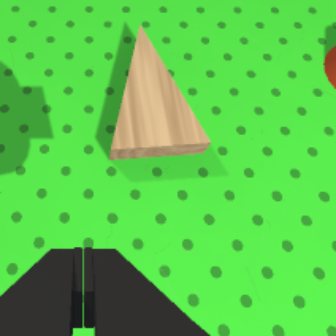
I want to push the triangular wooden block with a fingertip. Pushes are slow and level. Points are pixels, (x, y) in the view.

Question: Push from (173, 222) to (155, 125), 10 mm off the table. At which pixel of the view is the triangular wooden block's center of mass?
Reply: (151, 107)

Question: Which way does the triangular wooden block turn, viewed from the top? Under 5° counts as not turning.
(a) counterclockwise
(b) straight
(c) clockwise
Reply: b
